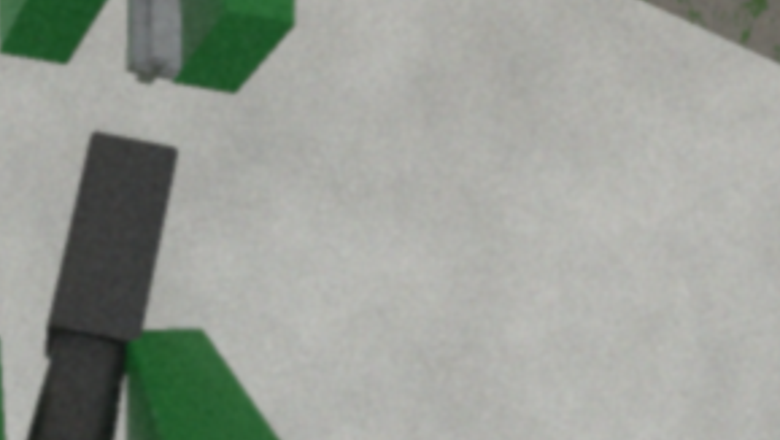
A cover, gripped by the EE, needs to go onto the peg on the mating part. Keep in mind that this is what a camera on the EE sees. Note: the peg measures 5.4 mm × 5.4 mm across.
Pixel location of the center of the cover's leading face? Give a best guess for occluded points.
(132, 159)

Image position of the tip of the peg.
(153, 75)

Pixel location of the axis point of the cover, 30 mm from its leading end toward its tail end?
(77, 412)

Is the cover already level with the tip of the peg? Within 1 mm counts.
No

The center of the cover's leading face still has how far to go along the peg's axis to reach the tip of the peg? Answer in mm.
7 mm

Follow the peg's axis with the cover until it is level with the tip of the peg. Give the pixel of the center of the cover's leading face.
(132, 101)

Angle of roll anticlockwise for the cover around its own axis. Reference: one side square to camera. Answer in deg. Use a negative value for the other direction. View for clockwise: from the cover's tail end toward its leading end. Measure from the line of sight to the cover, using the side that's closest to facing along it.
1

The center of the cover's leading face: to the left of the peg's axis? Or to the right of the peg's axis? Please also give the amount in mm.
Left, 2 mm

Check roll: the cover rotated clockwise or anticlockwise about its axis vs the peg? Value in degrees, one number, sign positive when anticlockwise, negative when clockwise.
15

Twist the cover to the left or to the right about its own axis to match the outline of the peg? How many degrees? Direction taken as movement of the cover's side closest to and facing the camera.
Right, 15°

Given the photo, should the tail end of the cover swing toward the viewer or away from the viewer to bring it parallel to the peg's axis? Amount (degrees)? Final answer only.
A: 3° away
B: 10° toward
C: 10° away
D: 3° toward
A

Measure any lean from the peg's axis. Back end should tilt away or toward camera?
away

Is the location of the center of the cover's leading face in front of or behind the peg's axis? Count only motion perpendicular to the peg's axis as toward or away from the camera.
Behind

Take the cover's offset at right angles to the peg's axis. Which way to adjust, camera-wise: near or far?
Near.

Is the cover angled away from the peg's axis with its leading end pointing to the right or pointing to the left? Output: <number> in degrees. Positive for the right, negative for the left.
11

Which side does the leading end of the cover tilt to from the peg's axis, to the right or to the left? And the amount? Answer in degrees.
Right, 11°

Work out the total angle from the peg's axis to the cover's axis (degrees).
11°
